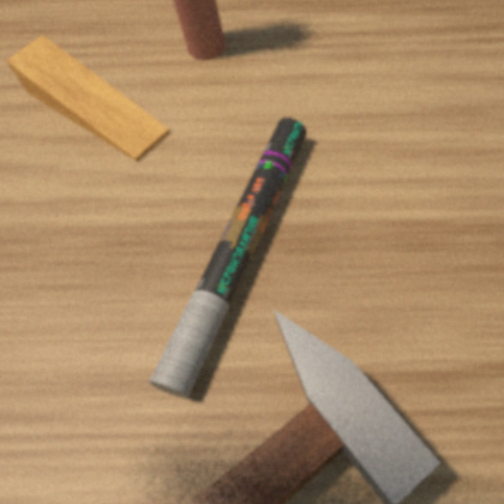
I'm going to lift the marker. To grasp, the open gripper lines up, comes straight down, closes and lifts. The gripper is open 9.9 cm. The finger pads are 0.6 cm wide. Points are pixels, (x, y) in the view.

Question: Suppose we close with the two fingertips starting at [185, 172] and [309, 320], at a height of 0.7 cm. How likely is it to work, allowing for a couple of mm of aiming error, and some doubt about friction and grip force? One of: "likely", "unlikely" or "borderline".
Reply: borderline
